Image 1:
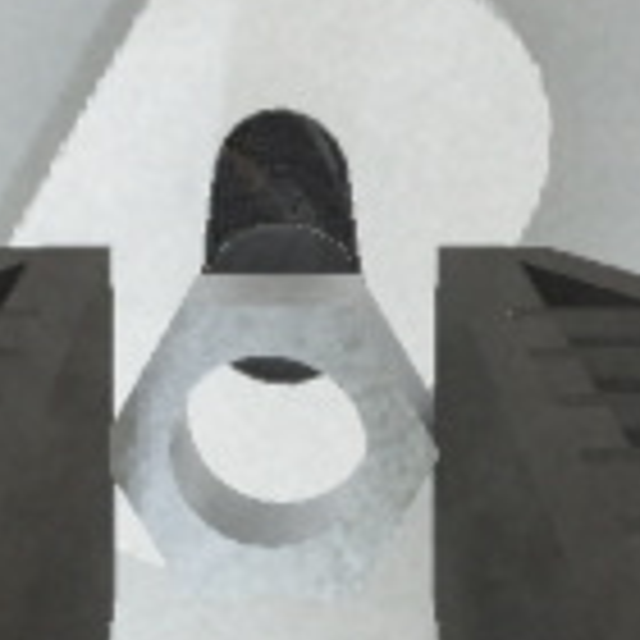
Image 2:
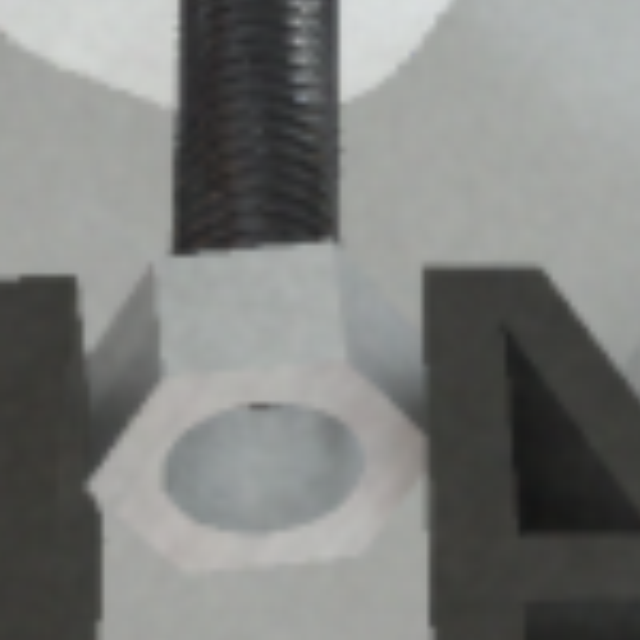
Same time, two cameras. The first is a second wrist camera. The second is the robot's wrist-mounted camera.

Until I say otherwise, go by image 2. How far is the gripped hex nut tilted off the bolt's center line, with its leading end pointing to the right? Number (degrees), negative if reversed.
-5
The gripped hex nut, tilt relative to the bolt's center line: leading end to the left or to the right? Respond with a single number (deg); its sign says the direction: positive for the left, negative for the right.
5
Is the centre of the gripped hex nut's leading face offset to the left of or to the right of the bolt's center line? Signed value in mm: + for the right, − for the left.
-0.1
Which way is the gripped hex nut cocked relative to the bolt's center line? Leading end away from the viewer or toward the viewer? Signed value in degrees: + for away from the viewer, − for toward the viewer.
-2
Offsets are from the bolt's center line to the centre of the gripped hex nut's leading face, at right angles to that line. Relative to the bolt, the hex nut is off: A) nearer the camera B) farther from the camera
A
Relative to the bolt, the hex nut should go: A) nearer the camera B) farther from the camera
B
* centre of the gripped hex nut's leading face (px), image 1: (280, 411)
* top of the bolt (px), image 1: (282, 306)
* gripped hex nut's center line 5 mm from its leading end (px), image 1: (271, 441)
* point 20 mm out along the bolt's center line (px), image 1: (284, 434)
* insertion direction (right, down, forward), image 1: [0.00, -0.15, 0.99]
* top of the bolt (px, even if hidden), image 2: (254, 365)
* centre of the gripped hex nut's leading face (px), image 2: (251, 346)
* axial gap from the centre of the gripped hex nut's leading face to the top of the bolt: 2.8 mm
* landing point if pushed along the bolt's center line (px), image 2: (251, 299)
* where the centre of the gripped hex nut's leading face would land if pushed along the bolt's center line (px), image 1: (280, 394)
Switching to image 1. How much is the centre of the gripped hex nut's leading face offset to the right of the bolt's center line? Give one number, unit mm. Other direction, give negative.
-0.1
